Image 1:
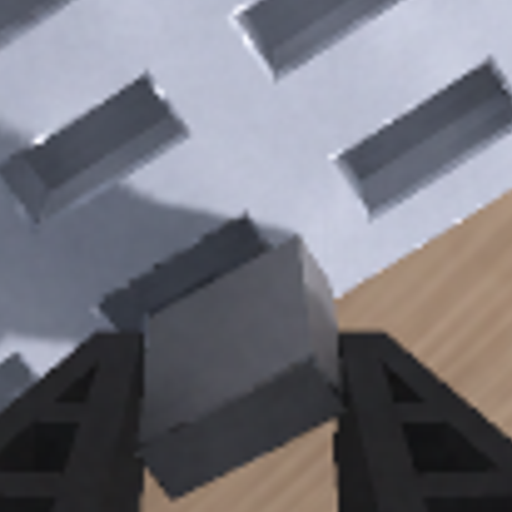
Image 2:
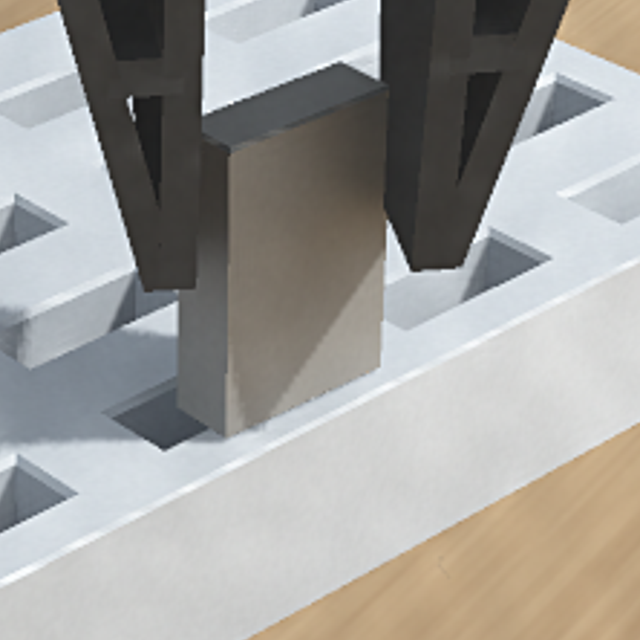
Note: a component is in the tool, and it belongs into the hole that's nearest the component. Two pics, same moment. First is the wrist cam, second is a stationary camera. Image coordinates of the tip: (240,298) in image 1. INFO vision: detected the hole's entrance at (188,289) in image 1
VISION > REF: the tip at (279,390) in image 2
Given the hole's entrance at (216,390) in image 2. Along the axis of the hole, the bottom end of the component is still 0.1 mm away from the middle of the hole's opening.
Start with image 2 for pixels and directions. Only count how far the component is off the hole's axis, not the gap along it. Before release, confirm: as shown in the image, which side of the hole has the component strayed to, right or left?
Right

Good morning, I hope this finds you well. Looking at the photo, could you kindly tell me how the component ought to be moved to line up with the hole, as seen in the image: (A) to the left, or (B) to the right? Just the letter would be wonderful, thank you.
A

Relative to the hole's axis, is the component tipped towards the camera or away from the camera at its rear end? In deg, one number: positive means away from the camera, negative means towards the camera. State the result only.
0.0

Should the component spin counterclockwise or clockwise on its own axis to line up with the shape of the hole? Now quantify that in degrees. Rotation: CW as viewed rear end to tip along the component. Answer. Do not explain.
2.2 deg counterclockwise

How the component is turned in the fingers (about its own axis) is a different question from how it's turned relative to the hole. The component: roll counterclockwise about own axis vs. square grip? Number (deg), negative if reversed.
31.5

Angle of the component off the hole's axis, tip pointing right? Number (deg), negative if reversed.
0.0
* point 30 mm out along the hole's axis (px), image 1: (175,430)
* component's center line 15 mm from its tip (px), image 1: (240,362)
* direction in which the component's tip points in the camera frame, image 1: [0.00, -0.18, 0.98]
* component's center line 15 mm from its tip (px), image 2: (283,242)
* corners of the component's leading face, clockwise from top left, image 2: (177,410), (330,341), (380,370), (226,442)
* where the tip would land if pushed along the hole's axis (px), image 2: (279,391)
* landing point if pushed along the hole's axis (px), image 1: (240,298)

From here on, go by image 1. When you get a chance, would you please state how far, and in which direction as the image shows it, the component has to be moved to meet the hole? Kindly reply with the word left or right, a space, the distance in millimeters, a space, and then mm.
left 5.6 mm
